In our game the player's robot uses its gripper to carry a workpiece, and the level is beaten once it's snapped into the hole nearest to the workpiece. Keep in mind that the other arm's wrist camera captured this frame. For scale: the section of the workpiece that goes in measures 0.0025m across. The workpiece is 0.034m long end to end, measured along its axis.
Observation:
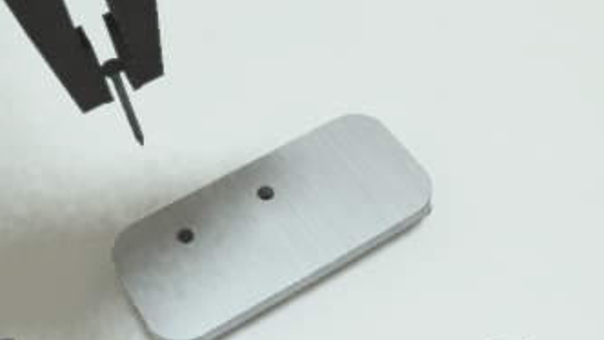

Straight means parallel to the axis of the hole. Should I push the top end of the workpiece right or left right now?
Right
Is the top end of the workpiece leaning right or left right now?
Left
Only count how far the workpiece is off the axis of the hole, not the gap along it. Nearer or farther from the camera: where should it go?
nearer
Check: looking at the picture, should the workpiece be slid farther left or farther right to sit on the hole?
Farther right
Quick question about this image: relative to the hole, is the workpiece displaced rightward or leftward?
It's displaced leftward.
